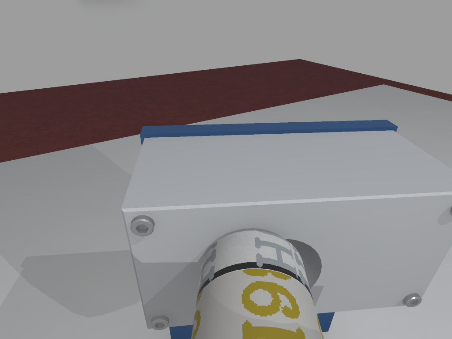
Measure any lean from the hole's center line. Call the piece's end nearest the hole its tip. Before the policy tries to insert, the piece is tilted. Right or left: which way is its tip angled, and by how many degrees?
Right, 6 degrees

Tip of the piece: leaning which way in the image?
Right

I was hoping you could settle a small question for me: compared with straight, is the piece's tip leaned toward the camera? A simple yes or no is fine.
No

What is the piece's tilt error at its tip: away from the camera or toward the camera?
The tip is off by 6° away from the camera.

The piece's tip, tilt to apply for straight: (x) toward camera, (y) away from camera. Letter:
x

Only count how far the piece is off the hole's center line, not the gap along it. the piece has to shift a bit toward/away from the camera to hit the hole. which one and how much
away, 10 mm

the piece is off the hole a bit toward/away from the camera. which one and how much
toward, 10 mm

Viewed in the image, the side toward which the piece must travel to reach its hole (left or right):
Right

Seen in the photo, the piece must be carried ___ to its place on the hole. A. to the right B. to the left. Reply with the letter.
A
